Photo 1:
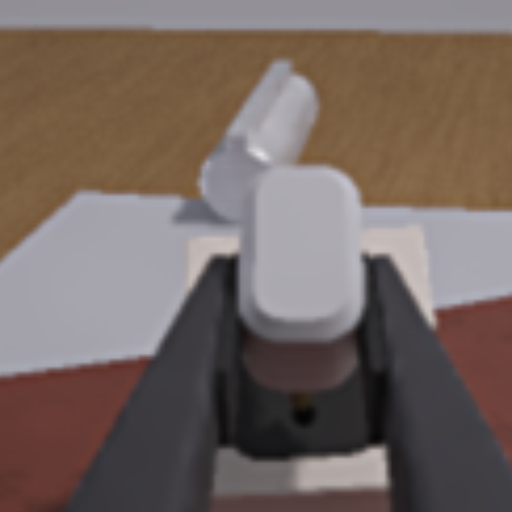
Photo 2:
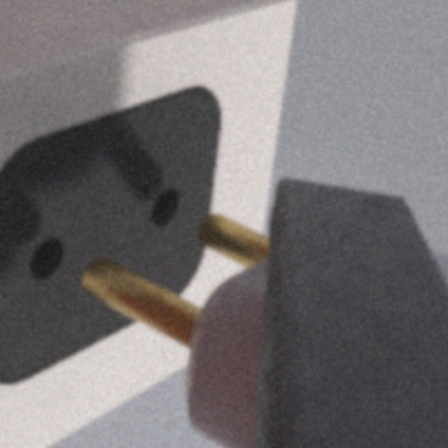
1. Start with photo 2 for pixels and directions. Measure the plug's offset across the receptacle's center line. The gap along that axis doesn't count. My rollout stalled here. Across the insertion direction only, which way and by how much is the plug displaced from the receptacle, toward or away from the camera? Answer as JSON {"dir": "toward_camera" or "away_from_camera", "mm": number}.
{"dir": "away_from_camera", "mm": 0.7}
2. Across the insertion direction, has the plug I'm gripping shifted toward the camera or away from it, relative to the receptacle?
It has shifted away from the camera.
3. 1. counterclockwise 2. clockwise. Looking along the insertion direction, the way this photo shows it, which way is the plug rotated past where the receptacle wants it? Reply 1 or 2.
2
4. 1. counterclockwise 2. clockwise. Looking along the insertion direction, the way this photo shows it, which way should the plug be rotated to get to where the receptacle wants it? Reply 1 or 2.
1
